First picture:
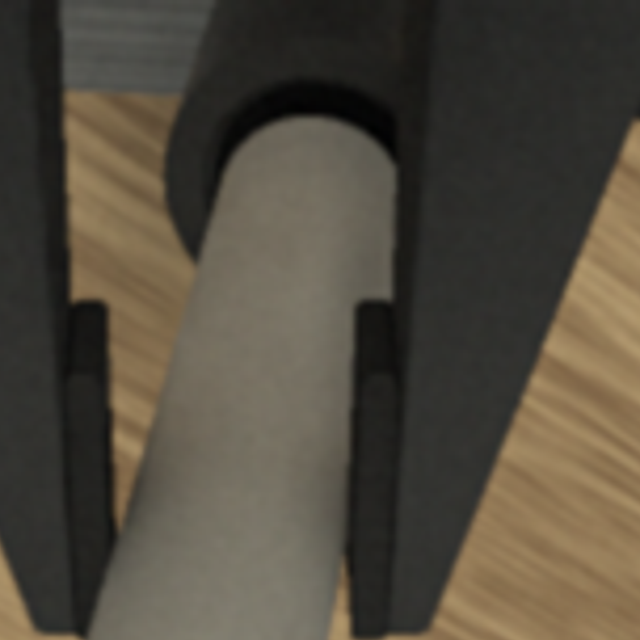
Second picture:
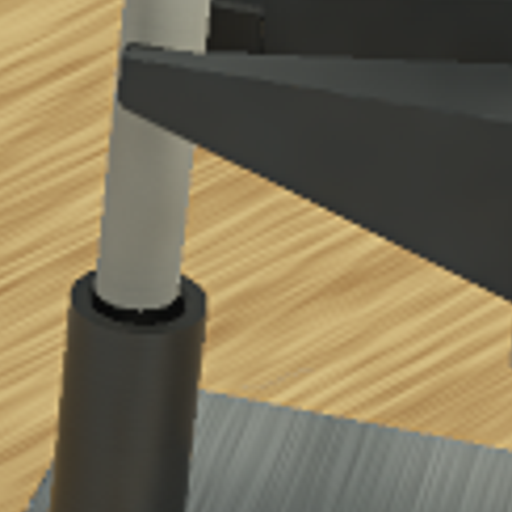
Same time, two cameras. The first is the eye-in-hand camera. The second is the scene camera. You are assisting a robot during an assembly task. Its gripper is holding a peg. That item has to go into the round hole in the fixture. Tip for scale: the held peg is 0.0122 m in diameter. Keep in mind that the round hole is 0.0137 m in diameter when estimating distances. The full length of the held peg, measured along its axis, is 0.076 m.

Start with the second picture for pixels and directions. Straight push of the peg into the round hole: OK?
Yes. It's lined up and straight, so guide it straight in.
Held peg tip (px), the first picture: (312, 207)
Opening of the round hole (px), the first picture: (315, 188)
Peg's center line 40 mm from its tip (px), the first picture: (228, 562)
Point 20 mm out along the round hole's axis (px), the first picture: (276, 347)
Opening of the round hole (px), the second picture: (139, 298)
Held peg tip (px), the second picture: (136, 288)
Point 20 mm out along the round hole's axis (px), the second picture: (151, 174)
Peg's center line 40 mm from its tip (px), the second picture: (163, 37)
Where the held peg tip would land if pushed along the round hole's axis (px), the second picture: (135, 297)
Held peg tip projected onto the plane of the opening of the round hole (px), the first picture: (315, 195)
